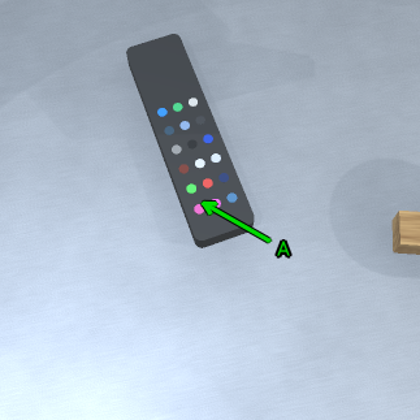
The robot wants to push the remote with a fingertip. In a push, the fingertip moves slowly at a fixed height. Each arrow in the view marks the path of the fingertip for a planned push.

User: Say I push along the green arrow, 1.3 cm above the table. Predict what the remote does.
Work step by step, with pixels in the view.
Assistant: The push goes from (268, 240) to (203, 203).
In the view, it goes mostly left.
The center of mass is at (187, 135).
The push's line passes below the center of mass.
Pushing left, below the center of mass, turns it clockwise.
Answer: It slides, and turns clockwise by about 10° (seen from above).
